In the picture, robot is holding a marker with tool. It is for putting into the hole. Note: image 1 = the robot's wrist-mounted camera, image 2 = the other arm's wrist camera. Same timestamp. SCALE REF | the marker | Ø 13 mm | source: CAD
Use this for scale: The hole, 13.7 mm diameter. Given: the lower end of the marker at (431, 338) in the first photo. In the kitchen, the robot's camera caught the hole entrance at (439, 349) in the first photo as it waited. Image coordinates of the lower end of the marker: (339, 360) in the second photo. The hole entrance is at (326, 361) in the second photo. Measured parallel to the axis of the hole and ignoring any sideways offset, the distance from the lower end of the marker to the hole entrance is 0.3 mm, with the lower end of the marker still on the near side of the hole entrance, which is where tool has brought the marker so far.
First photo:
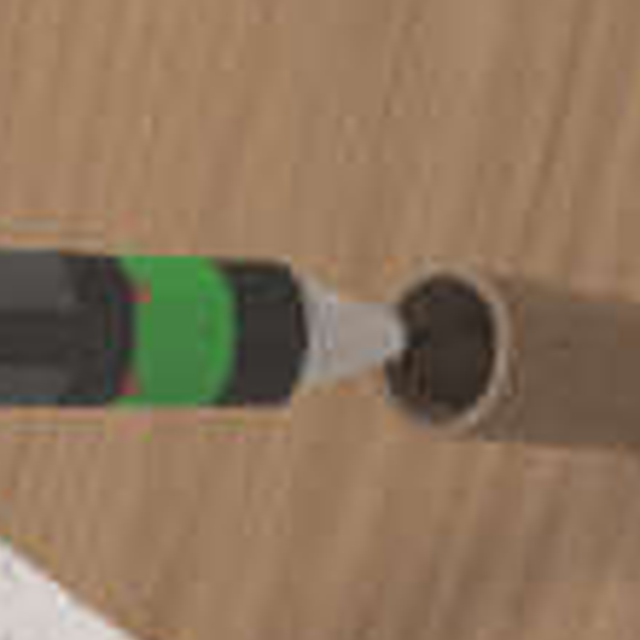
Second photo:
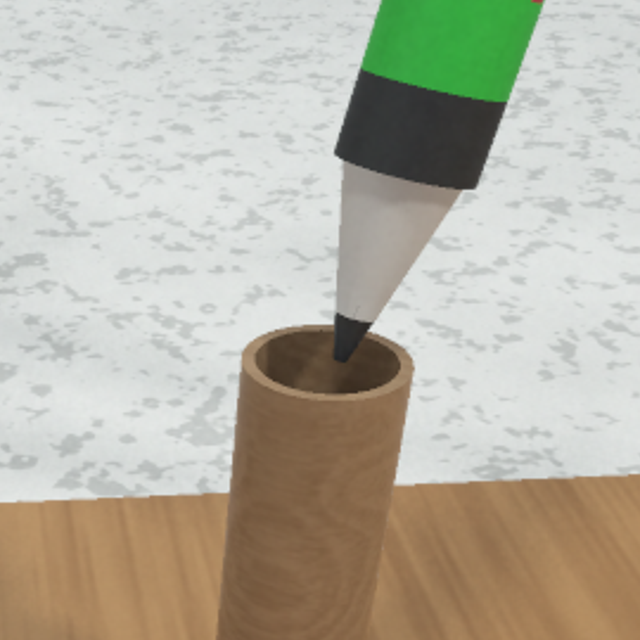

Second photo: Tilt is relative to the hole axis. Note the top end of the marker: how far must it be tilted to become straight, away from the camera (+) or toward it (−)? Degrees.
-12°

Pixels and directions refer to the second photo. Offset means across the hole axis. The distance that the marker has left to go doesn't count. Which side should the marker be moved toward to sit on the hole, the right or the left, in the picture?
left

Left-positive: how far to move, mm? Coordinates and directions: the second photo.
1 mm

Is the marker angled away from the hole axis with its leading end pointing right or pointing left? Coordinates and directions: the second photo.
Left

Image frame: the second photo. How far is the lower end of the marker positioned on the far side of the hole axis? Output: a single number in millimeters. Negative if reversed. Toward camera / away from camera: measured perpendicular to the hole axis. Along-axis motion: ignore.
0
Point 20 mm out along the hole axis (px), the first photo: (298, 329)
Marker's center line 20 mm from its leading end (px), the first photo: (250, 333)
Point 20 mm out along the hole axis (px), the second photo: (353, 153)
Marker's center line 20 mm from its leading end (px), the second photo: (412, 146)
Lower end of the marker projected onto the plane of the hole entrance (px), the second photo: (339, 363)
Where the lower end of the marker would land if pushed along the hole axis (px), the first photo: (433, 338)

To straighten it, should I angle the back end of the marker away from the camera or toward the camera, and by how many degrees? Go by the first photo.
Toward the camera, 15 degrees

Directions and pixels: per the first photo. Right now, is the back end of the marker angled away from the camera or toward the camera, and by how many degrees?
Away from the camera, 15 degrees
